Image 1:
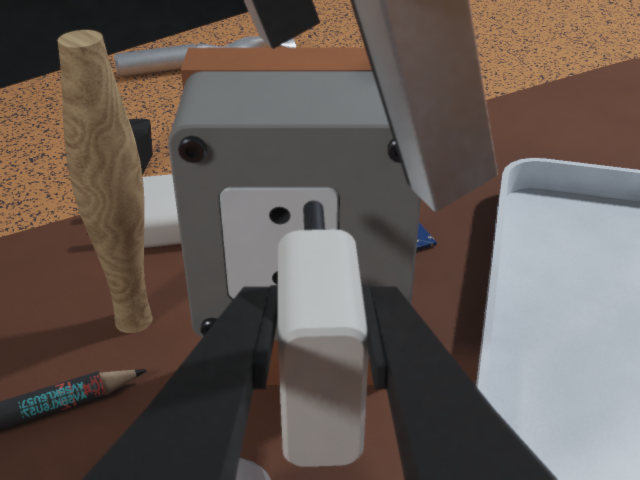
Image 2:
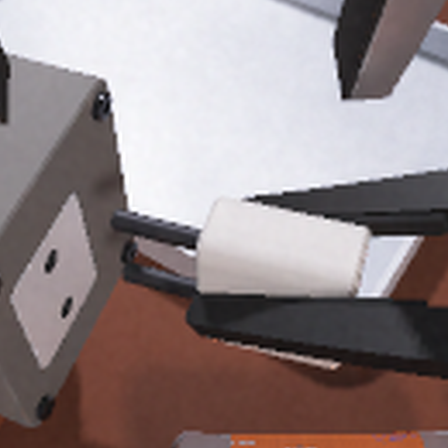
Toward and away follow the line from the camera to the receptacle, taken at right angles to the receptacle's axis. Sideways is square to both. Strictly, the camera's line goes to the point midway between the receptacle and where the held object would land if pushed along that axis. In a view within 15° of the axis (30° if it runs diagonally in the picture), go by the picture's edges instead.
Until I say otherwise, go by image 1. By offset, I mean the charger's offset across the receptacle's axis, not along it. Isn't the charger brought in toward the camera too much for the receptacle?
Yes
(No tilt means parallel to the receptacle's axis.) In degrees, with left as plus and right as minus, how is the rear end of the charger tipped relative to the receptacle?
-2.6°
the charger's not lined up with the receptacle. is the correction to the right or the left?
to the left
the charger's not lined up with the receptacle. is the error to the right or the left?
to the right
